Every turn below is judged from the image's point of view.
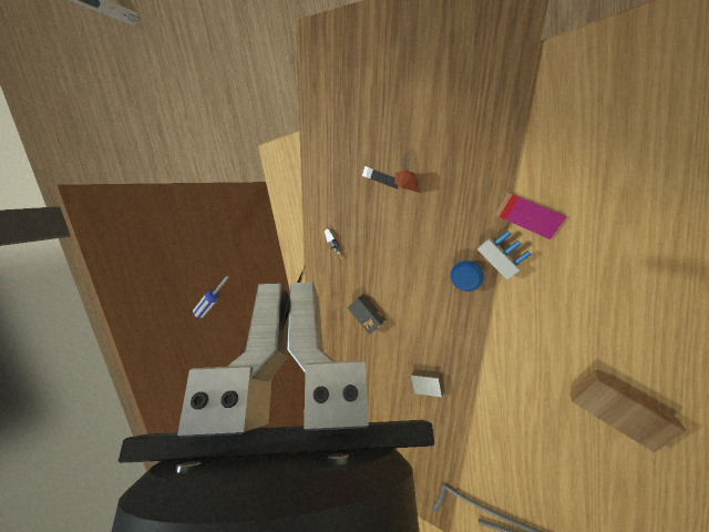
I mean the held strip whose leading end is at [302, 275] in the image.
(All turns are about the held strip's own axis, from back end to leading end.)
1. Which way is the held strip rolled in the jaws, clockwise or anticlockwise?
clockwise
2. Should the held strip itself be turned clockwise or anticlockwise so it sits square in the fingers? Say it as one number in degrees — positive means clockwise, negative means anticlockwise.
-17
